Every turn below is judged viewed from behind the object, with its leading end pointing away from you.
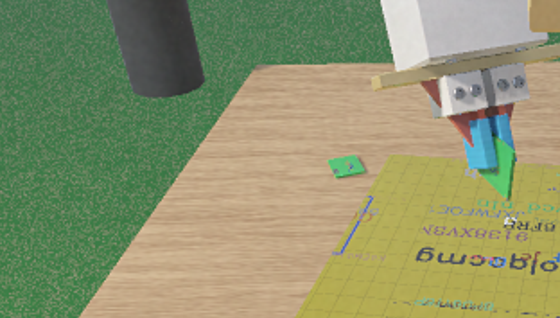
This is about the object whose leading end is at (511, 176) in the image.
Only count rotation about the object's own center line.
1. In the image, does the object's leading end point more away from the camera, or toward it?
Toward
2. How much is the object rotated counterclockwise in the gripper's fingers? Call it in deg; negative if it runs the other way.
6
